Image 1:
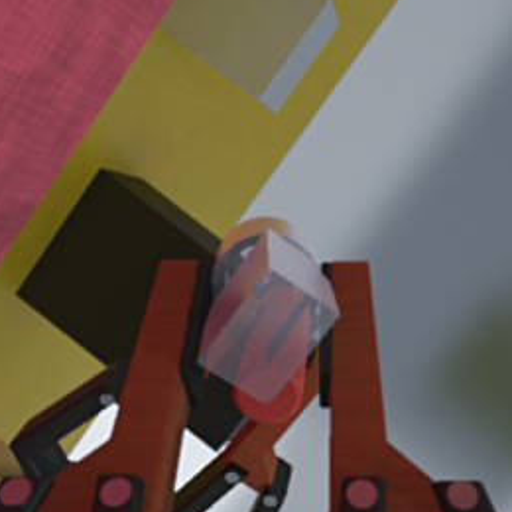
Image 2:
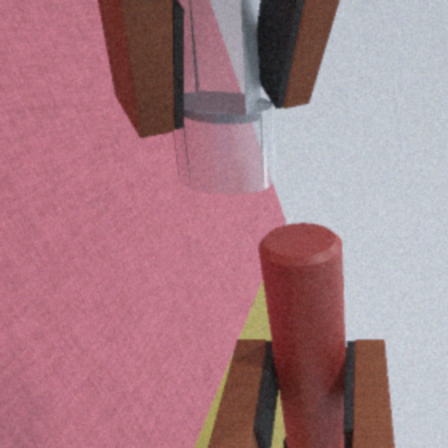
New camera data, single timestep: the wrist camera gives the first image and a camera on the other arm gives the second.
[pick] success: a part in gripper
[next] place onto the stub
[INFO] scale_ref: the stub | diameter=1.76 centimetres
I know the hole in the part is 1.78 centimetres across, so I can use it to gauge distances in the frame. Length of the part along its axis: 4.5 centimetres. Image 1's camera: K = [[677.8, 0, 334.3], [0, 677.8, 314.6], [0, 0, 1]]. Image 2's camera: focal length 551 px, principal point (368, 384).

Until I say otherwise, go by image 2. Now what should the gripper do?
Swing the part's rear end 5.2° left and 3.1° towards the camera, pivoting on its leading end. Shift the part 14.1 mm right and 31.9 mm towards the camera. Then push it straight on.
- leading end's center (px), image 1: (266, 264)
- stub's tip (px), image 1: (267, 395)
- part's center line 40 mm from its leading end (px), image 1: (268, 328)
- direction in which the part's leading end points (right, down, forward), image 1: [-0.10, -0.35, 0.93]
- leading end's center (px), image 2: (227, 178)
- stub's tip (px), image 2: (299, 238)
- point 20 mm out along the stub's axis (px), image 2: (290, 138)
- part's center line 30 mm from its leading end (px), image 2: (216, 34)
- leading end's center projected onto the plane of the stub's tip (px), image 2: (228, 184)
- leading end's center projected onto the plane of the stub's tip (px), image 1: (266, 263)
